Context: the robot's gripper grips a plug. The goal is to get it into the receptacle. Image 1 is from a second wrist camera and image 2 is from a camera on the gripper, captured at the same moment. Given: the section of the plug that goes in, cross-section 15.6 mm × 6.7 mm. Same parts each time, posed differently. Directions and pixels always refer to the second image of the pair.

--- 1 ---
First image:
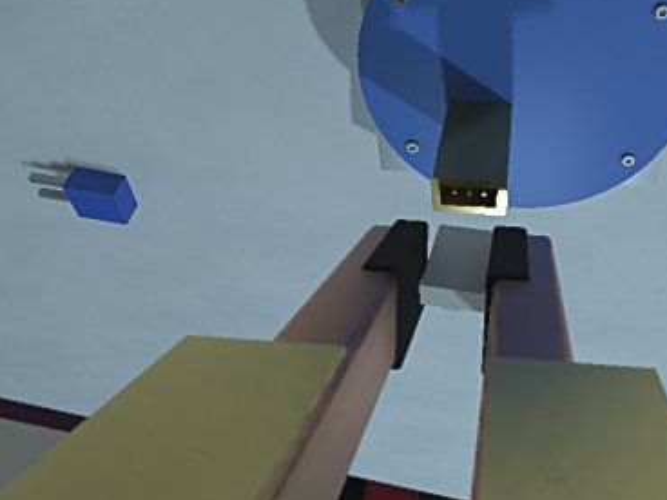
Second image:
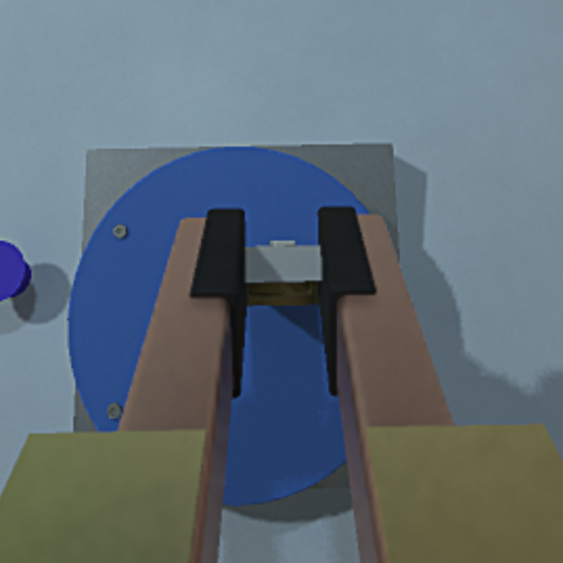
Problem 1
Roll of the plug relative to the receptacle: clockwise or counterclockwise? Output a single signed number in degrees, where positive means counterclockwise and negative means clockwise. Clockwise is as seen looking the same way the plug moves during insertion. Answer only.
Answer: 0.0
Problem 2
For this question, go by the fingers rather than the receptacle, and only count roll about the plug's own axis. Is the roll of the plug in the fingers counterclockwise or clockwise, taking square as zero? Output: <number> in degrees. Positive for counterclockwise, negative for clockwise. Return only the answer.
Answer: 0.0
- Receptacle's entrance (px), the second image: (279, 280)
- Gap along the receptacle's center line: 9.5 mm

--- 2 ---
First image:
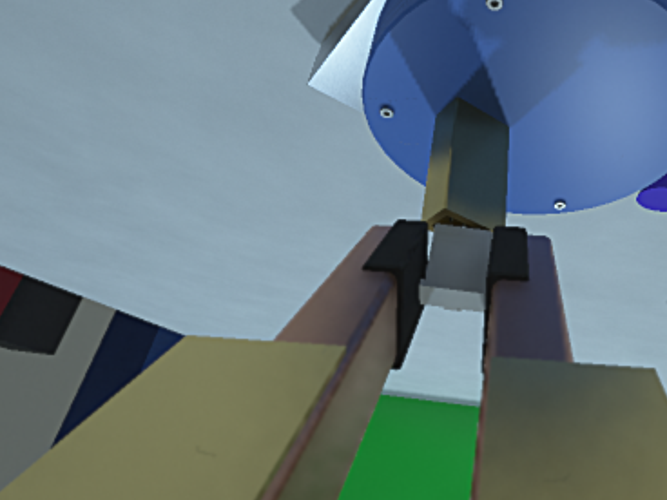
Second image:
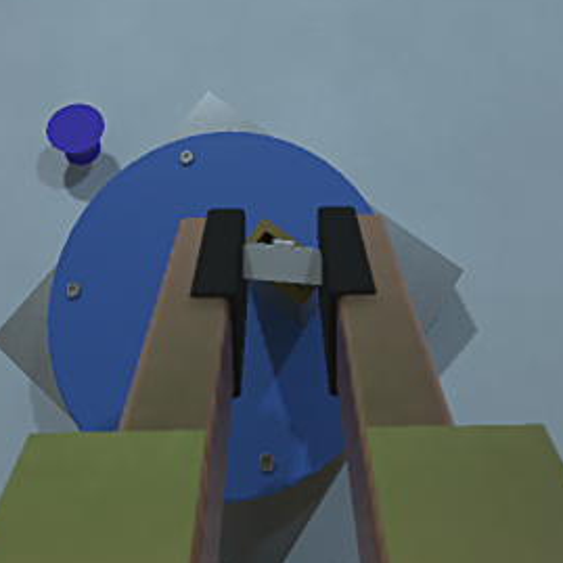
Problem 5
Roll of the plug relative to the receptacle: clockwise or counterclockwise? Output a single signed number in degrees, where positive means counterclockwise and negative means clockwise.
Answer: 32.4
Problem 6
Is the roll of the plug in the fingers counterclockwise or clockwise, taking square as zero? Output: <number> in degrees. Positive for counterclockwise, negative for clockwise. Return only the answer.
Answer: -5.7
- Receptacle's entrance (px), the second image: (282, 261)
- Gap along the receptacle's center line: 1.2 mm

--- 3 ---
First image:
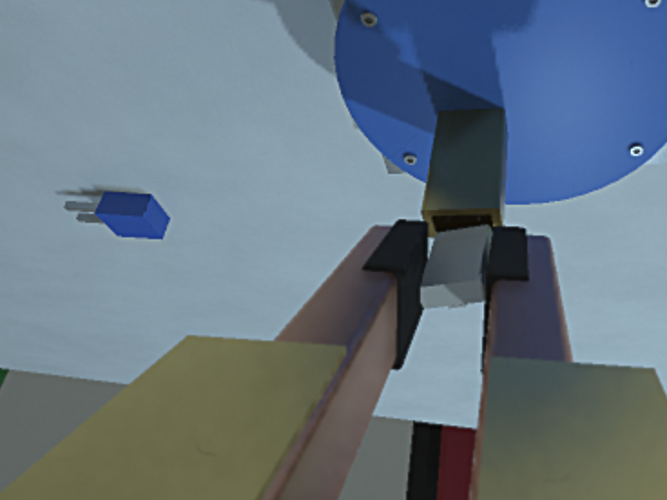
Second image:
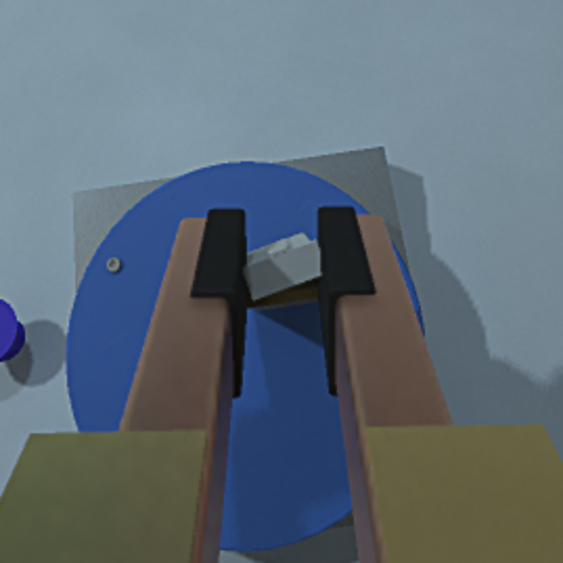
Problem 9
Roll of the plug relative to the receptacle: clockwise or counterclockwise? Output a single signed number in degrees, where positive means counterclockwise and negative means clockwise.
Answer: 11.3
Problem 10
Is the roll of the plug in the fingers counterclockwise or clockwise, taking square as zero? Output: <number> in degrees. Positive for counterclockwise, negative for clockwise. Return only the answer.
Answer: 18.2
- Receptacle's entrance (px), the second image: (282, 276)
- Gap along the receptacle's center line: 0.9 mm
